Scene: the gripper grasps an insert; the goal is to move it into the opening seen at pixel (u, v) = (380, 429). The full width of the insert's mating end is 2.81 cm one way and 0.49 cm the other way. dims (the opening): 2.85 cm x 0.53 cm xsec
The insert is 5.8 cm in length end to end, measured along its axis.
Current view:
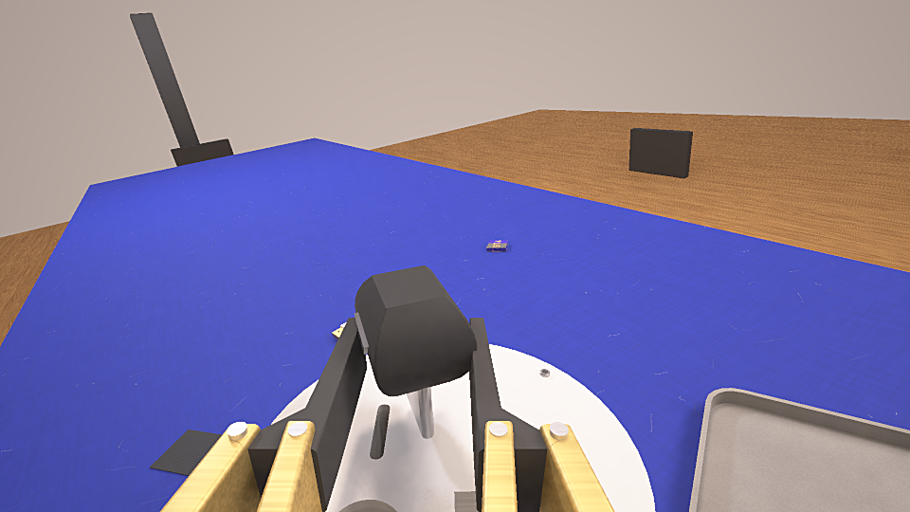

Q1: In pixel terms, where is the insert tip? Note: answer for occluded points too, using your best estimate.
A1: (419, 413)
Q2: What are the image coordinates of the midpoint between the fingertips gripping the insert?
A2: (417, 343)
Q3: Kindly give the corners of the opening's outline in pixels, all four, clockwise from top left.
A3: (378, 404), (390, 404), (382, 458), (368, 459)
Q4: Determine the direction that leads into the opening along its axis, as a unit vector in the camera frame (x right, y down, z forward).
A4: [0.00, 0.91, 0.42]
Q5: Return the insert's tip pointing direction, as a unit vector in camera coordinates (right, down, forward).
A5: [0.04, 0.91, 0.42]
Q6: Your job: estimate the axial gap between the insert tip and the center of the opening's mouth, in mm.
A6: 7.3
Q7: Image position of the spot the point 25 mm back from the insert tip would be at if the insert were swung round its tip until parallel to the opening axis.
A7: (417, 362)
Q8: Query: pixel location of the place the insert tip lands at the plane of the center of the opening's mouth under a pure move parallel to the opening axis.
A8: (420, 427)
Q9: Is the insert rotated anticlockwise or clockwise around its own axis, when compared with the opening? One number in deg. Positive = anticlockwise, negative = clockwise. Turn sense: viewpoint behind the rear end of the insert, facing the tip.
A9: 18
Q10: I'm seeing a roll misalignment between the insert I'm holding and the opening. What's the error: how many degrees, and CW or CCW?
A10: 18° CCW
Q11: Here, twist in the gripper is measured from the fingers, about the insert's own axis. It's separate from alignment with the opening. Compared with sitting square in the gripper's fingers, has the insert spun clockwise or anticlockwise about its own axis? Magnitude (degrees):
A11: 20° anticlockwise
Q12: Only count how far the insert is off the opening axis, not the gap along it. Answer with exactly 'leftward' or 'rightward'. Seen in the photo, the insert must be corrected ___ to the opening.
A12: leftward
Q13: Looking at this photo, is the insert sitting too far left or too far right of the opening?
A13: It's sitting too far right.
